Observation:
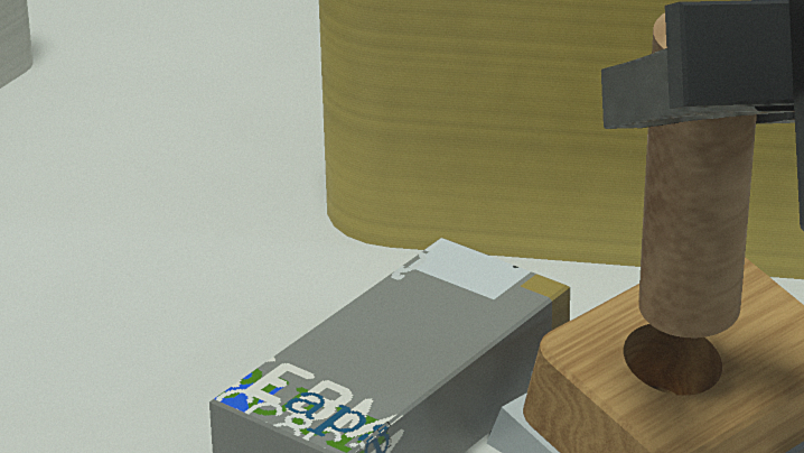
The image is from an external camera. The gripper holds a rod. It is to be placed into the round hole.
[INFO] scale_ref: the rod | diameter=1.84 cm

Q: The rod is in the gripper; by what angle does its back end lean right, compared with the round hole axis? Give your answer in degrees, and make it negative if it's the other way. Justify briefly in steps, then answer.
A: Tip at (689, 305)
30 mm back along its center line: (698, 170)
If it were straight, that would be at (728, 181)
The difference has a component of 31.8 px left
At about 5.79 px/mm, that's 31.8 / 5.79 = 5.5 mm
Its back end leans asin(5.5 / 30) = 11° that way, so its tip points right
Answer: -11
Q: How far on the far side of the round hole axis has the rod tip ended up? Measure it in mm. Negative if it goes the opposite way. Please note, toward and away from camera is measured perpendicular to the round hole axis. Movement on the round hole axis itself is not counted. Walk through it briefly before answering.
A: Tip at (689, 305), round hole at (672, 358)
Gap along the axis ≈ 13.7 mm
Pushed straight in, it lands at (672, 358)
Its miss has a component of 0.3 px towards the camera
Scale that way ≈ 3.7 px/mm
Offset = 0.3 / 3.7 = 0.1 mm
Answer: -0.1
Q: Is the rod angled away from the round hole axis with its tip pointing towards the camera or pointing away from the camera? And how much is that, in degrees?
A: towards, 2 degrees
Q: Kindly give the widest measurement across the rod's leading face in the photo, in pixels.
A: 102 px
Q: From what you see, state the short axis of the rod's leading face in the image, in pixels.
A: 63 px
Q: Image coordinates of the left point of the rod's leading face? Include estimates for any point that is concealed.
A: (639, 297)
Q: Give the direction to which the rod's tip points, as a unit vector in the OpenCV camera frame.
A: [0.01, 0.82, 0.57]
